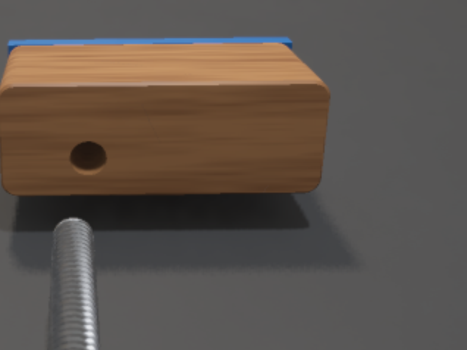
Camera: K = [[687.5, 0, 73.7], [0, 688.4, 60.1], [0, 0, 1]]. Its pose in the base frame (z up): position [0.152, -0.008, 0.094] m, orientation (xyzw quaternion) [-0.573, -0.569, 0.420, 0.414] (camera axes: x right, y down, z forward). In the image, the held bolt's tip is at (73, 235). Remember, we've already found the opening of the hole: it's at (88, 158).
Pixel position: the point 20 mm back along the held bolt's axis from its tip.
(73, 301)
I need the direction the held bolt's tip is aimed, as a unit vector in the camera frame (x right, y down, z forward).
[0.00, -0.30, 0.95]
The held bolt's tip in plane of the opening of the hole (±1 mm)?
No
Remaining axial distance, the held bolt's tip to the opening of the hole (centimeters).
3.41 cm
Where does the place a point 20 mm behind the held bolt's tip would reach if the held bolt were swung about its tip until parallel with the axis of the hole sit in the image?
(73, 302)
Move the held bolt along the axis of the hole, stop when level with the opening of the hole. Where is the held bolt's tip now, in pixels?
(73, 157)
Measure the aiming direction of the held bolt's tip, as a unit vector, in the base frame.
[-1.00, 0.00, -0.01]
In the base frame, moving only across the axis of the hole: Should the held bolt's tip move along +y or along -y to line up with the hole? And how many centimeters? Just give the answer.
0.35 cm +y
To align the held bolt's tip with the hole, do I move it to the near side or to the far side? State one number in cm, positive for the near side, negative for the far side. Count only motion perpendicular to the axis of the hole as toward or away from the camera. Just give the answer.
-0.04
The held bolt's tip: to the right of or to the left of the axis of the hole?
Left
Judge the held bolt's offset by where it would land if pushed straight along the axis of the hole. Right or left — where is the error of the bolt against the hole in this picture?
Left
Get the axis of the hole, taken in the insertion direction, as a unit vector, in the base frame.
[-1.00, 0.00, 0.00]
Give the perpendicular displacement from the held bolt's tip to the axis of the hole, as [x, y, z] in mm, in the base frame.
[0.0, 3.5, -0.4]
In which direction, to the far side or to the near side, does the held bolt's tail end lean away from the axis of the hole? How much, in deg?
0°
